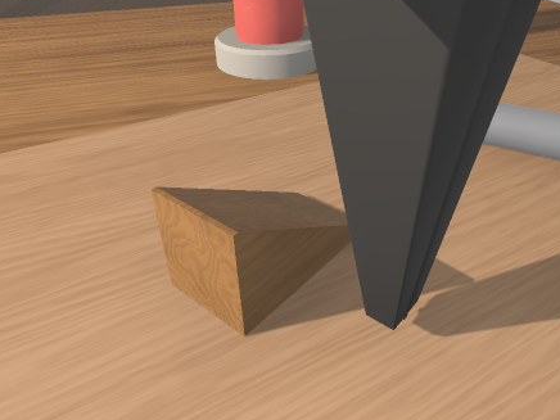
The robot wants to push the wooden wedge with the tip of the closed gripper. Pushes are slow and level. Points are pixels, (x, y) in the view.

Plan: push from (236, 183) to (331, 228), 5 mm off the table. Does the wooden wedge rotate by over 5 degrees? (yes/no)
yes
